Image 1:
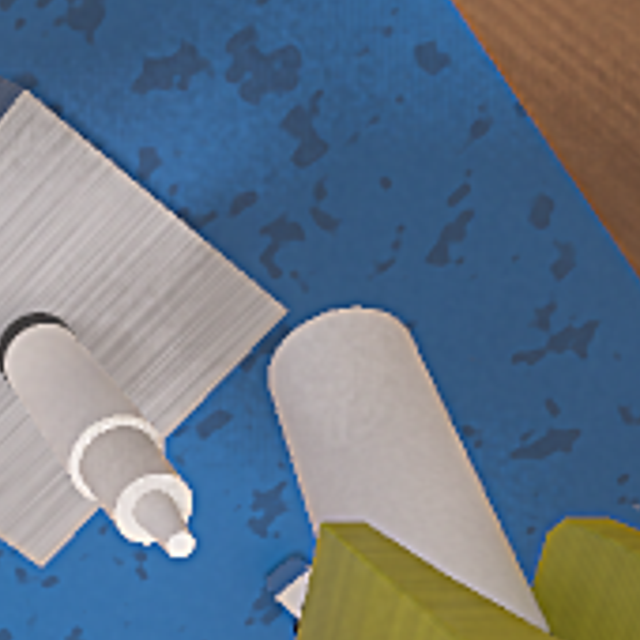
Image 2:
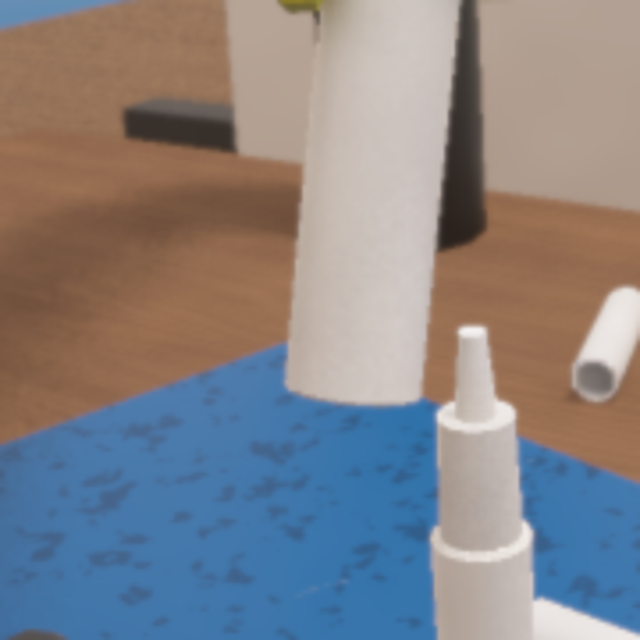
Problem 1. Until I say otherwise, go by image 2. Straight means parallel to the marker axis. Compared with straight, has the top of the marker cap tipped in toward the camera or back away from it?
It has tipped 14.2 degrees back away from the camera.
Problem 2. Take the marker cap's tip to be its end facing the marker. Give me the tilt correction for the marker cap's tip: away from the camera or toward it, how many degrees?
Away from the camera, 14.2°
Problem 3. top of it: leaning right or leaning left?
right
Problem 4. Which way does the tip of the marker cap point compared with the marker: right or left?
Left
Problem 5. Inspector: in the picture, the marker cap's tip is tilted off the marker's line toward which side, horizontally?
Left
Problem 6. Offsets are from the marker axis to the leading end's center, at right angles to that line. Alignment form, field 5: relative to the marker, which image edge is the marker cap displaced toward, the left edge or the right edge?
Left edge
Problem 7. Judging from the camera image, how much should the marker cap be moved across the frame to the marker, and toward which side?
12.6 mm toward the right
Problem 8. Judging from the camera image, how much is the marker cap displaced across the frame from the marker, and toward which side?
12.6 mm toward the left
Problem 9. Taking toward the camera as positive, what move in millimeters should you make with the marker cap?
-19.9 mm
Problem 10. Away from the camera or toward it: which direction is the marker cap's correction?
Away from the camera.
